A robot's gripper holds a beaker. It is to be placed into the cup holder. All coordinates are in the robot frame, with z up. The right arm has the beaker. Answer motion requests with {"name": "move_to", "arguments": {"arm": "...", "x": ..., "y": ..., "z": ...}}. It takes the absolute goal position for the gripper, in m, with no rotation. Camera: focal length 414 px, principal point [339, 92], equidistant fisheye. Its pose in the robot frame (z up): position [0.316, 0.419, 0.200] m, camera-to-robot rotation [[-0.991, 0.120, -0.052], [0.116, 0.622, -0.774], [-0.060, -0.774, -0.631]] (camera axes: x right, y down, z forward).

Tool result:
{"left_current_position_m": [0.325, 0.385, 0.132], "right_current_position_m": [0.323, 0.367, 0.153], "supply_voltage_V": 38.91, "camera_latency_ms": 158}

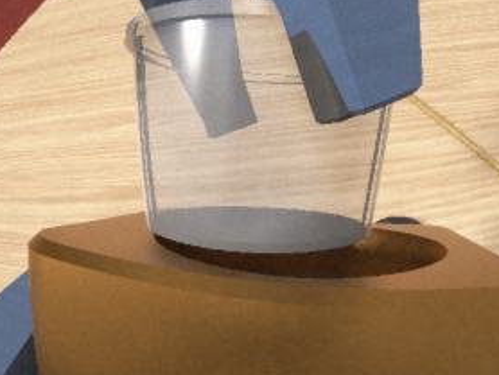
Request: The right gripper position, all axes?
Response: [0.323, 0.367, 0.153]
